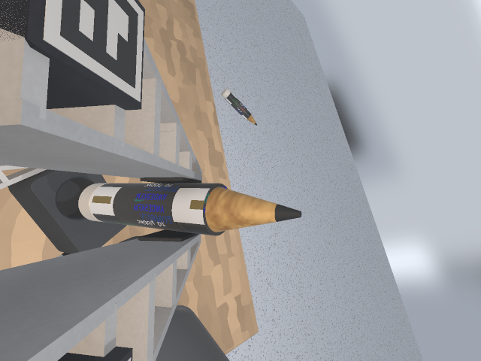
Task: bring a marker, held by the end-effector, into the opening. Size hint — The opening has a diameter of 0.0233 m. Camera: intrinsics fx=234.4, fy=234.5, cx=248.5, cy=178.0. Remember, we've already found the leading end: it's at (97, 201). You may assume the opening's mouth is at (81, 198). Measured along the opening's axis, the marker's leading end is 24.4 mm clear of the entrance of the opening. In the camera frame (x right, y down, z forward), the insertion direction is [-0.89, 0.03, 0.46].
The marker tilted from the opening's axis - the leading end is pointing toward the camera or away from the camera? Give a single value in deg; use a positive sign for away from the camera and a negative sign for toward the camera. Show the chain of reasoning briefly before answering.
Leading end at (97, 201)
50 mm back along its center line: (170, 206)
If it were straight, that would be at (170, 203)
The difference has a component of 0.8 px away from the camera
At about 1.84 px/mm, that's 0.8 / 1.84 = 0.4 mm
Its rear end leans asin(0.4 / 50) = 0° that way
So: 0
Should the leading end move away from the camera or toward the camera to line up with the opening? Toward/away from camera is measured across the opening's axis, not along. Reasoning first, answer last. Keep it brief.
Leading end at (97, 201), opening at (81, 198)
Gap along the axis ≈ 24.4 mm
Pushed straight in, it lands at (71, 201)
Its miss has a component of 9.4 px toward the camera
Scale that way ≈ 1.96 px/mm
Offset = 9.4 / 1.96 = 4.8 mm
So: Away
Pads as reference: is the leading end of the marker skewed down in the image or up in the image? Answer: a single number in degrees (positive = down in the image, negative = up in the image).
-1
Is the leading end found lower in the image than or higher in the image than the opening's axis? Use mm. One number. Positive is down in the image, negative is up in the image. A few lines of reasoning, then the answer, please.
Leading end at (97, 201), opening at (81, 198)
Gap along the axis ≈ 24.4 mm
Pushed straight in, it lands at (71, 201)
Its miss has a component of 3.4 px down in the image
Scale that way ≈ 1.79 px/mm
Offset = 3.4 / 1.79 = 1.9 mm
So: 1.9
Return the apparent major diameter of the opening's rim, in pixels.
45
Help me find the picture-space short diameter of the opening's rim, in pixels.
40
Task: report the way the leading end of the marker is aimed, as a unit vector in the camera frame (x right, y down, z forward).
[-0.89, 0.01, 0.45]
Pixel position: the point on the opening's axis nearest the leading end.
(107, 198)
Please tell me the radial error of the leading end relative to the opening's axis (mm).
5.1
